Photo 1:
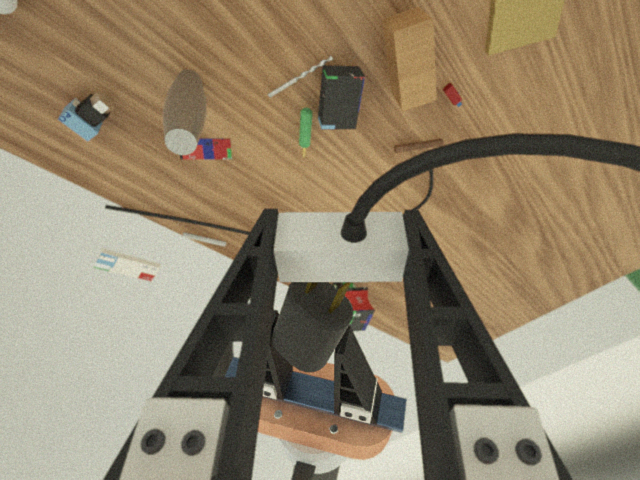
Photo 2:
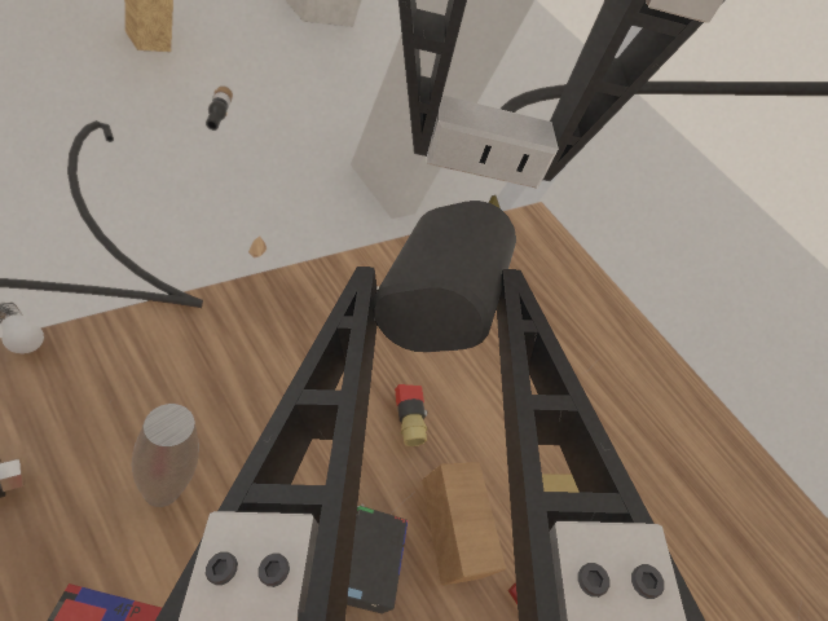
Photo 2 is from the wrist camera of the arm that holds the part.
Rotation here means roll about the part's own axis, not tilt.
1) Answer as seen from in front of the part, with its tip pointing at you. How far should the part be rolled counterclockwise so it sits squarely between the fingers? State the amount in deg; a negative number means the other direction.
+23
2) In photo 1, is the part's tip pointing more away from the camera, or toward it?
Toward
